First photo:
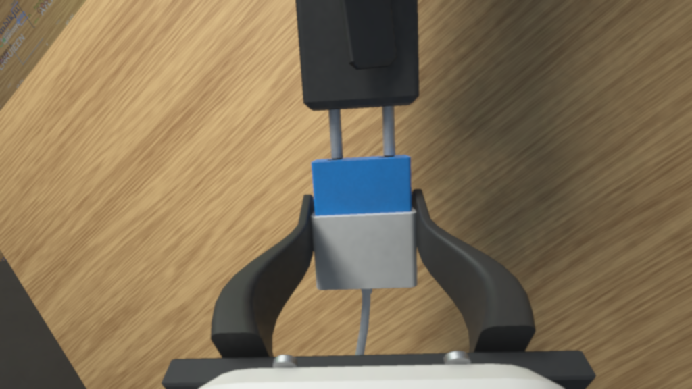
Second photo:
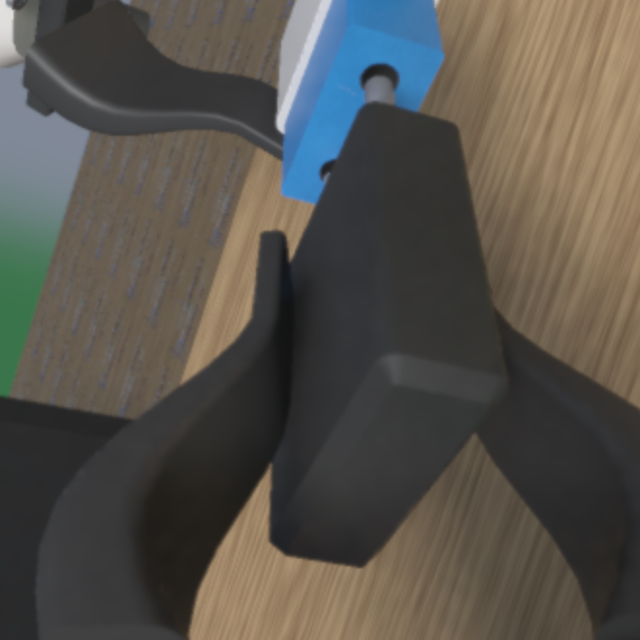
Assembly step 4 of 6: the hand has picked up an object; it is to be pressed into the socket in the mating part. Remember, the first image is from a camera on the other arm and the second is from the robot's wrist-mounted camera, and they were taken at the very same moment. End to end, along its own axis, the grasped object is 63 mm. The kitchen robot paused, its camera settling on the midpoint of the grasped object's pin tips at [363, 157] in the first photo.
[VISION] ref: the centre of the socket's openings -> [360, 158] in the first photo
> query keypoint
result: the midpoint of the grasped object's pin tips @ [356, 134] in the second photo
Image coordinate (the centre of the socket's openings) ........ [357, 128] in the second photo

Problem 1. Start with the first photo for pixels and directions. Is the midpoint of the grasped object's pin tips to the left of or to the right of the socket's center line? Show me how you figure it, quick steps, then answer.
Tip at [363, 157], socket at [360, 158]
Gap along the axis ≈ 0.2 mm
Pushed straight in, it lands at [363, 158]
Its miss has a component of 2.8 px right
Scale that way ≈ 2.75 px/mm
Offset = 2.8 / 2.75 = 1.0 mm
=> Right
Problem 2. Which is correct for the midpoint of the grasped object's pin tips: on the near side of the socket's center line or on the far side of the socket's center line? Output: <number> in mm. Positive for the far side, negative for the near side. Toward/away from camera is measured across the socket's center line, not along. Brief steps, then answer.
The first photo: tip at [363, 157], socket at [360, 158]
The second photo: tip at [356, 134], socket at [357, 128]
Let g be the gap along the axis, d the offset away from the first photo's camera, and s the offset to the right in the first photo
s ≈ 1.0 mm
In the first photo it looks 0.2 mm out along the axis: 1.0 g + 0.07 d = 0.2
In the second photo it looks -0.2 mm across the axis (right is positive): 0.92 d - 0.39 s = -0.2
Solving: g = 0.2 mm, d = 0.2 mm
=> 0.2
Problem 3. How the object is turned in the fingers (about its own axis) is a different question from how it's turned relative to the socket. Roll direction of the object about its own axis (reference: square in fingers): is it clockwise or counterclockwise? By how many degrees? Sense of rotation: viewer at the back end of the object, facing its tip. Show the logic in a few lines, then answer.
Across its tip, its midline runs from [331, 159] to [395, 156]
Square in the fingers, that would run from [333, 160] to [391, 155]
So it's rolled about 23° clockwise
=> 23° clockwise
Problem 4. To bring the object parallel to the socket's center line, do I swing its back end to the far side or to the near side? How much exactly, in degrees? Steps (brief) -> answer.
If it were straight, the object would be seen about 86° from end-on
It's seen about 86° from end-on
Its back end leans 86 - 86 = 0°
=> 0°
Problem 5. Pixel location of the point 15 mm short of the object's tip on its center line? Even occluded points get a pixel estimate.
[361, 115]
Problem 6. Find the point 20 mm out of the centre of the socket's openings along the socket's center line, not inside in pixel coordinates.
[357, 101]
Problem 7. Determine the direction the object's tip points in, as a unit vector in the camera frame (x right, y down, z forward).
[0.06, 0.98, 0.17]
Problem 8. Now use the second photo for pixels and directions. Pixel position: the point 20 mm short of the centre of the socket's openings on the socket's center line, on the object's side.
[361, 213]
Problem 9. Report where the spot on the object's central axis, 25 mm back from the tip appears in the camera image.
[362, 243]
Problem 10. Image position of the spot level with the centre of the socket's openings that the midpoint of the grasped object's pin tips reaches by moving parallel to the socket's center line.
[356, 134]
